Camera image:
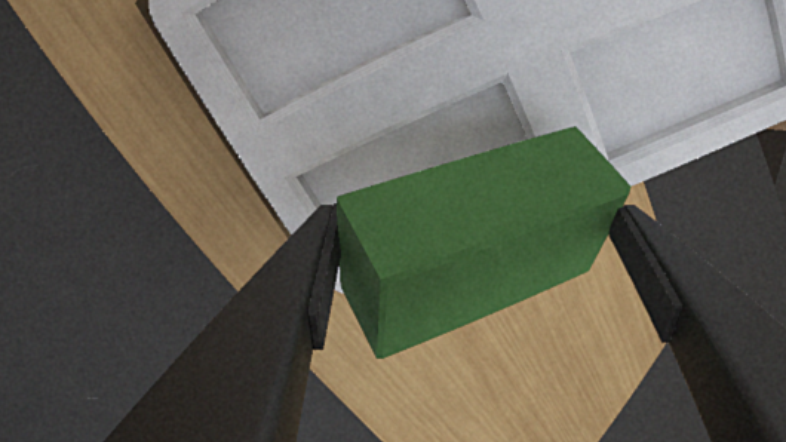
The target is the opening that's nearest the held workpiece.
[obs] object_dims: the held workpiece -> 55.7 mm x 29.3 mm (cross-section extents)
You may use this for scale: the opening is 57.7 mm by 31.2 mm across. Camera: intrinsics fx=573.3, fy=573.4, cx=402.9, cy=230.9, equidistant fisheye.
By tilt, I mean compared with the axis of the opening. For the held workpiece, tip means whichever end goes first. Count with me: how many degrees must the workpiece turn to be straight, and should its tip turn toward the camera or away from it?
24 degrees, away from the camera.
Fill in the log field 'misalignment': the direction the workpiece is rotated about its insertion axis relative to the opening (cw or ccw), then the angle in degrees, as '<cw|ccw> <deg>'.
cw 26
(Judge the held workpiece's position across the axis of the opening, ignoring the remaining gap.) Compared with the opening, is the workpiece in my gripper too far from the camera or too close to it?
It's too close to the camera.
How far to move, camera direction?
5 mm away from the camera.
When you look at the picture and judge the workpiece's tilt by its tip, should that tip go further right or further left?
The tip should go further right.
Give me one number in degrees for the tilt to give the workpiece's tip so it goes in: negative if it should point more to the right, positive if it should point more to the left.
-25°
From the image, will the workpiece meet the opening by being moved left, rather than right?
Yes
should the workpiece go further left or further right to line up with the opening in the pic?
further left
